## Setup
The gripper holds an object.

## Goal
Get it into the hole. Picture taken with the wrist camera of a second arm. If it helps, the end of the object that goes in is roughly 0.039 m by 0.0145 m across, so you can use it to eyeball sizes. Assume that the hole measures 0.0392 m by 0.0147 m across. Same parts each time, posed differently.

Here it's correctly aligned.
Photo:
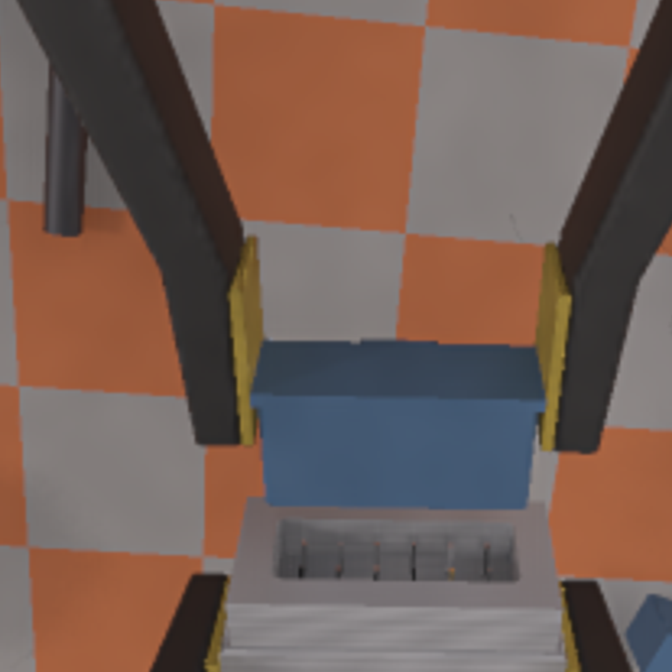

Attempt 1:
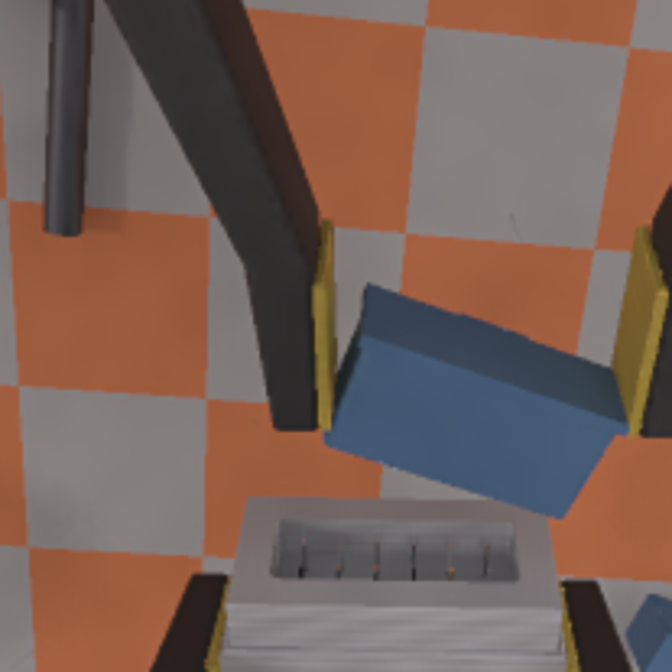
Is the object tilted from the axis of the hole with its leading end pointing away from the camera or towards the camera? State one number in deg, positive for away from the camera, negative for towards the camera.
0

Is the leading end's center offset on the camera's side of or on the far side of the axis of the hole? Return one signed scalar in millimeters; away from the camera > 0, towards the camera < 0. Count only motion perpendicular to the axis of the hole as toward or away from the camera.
3

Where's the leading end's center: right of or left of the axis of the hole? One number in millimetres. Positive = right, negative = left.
7
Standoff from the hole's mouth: 17 mm

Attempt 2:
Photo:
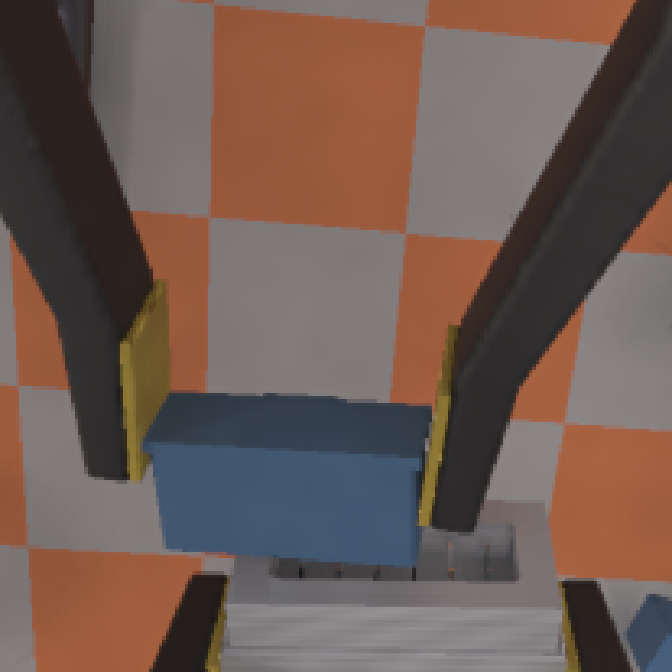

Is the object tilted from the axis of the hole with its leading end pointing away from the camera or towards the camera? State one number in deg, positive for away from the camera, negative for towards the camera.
-4

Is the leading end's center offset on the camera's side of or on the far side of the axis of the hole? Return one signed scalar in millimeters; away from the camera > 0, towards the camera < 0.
-1

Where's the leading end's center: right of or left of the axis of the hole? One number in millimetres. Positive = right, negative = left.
-15
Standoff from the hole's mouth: 5 mm

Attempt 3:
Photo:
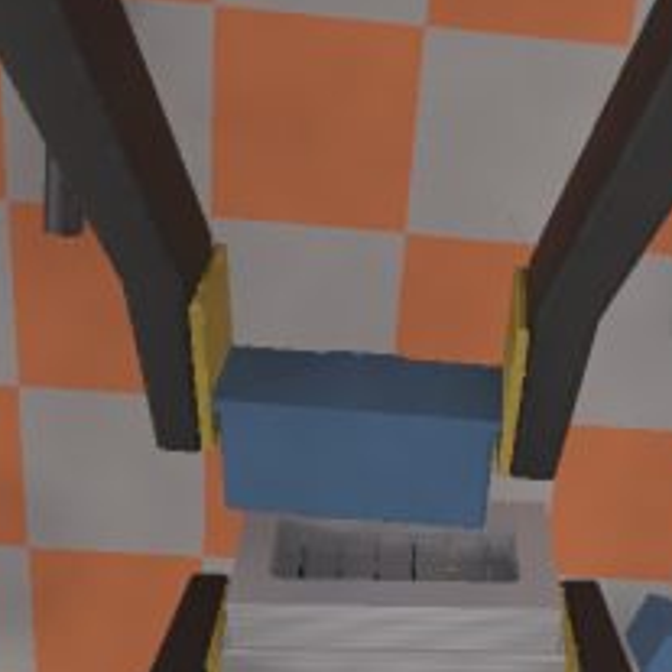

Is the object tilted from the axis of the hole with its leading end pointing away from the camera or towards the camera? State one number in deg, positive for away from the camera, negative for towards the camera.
0

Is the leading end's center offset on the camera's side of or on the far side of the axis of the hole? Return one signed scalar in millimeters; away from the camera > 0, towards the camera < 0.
0

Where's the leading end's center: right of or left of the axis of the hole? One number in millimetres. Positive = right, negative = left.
-6
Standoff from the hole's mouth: 12 mm

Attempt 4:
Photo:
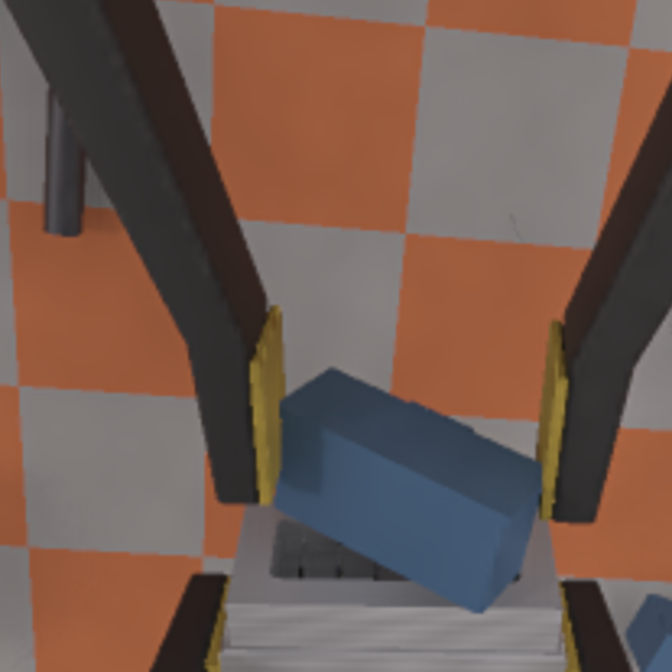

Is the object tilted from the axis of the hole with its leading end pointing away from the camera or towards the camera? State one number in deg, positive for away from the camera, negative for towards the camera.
0

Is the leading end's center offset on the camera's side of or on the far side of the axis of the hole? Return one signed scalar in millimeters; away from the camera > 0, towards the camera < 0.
0

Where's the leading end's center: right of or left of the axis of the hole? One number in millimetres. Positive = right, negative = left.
0
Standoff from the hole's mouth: 2 mm

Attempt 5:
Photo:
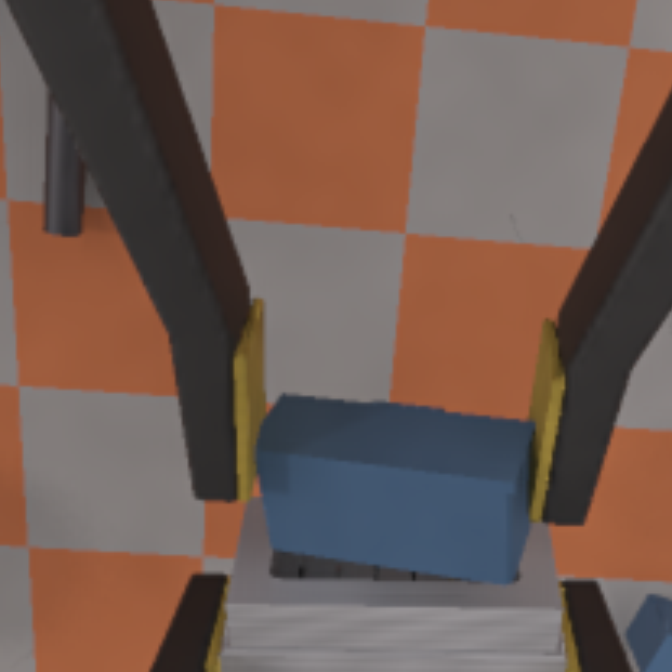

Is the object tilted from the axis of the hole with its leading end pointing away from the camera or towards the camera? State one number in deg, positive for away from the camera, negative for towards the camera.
0

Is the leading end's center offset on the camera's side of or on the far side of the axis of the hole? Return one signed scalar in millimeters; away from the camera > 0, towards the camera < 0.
-2

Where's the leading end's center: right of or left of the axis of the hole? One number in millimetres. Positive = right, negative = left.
1
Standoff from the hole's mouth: 4 mm

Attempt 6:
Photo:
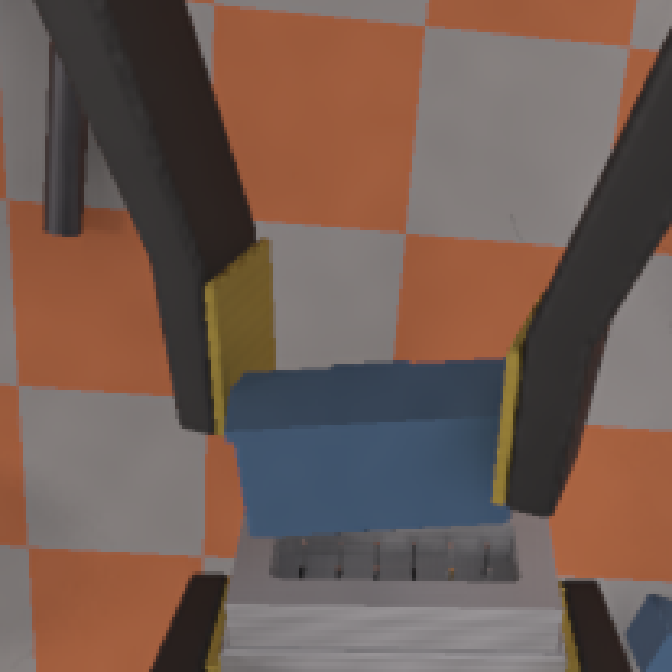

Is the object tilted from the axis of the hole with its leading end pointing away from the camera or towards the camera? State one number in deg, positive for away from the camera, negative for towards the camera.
1

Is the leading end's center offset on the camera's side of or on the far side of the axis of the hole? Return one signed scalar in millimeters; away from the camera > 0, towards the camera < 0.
-2

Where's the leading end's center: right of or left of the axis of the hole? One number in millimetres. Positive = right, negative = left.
-3
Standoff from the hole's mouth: 11 mm

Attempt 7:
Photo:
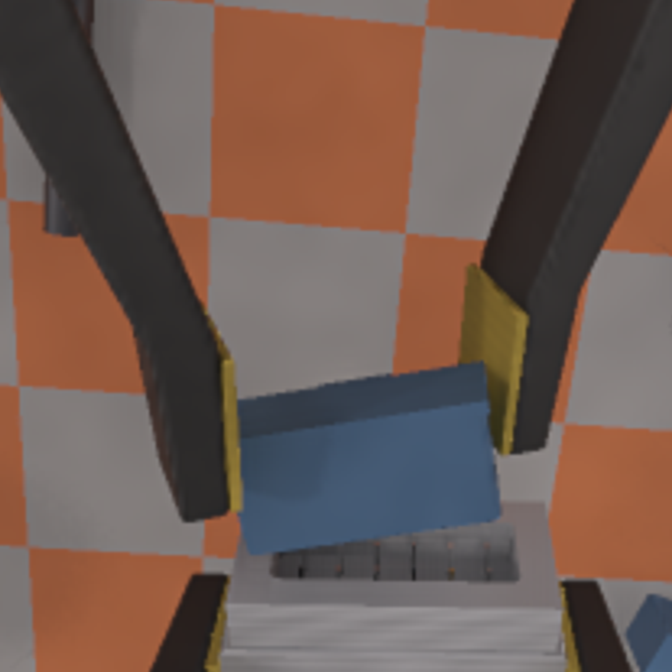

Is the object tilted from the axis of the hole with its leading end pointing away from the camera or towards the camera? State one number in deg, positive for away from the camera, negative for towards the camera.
-9

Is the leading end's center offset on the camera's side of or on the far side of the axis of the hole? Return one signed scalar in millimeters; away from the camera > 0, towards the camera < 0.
-1

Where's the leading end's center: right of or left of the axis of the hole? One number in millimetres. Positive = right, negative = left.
-3
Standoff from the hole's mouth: 8 mm
